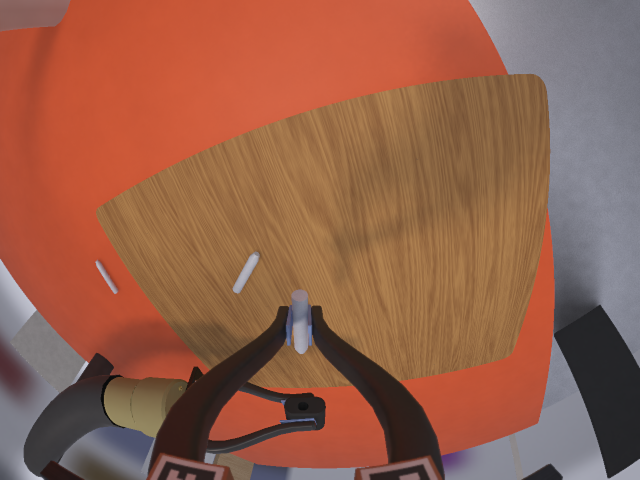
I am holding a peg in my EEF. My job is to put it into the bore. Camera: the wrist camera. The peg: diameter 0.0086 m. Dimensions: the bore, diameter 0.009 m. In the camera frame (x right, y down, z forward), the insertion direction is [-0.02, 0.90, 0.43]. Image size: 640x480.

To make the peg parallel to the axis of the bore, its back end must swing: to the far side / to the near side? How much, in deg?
Far side, 8°

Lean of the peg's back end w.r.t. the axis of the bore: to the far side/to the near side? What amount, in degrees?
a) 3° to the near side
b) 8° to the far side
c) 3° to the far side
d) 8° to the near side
d

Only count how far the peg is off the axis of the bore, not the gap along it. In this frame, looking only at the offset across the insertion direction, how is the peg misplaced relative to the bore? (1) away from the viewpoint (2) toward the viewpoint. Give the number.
1

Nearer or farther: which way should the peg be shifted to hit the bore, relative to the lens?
Nearer

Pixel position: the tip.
[301, 351]

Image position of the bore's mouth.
[302, 406]

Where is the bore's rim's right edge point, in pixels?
[308, 405]

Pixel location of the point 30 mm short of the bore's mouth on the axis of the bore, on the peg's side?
[301, 387]

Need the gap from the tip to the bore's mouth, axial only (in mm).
67.7 mm

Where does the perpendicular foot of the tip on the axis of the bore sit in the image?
[299, 357]

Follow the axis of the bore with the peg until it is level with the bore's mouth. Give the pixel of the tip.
[304, 400]

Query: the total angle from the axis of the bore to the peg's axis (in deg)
8°
